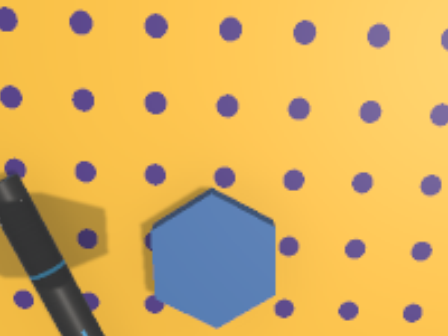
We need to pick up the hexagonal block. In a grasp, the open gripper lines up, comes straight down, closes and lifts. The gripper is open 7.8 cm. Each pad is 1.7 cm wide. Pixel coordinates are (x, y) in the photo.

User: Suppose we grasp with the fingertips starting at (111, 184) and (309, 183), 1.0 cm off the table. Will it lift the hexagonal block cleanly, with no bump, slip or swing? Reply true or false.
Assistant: false
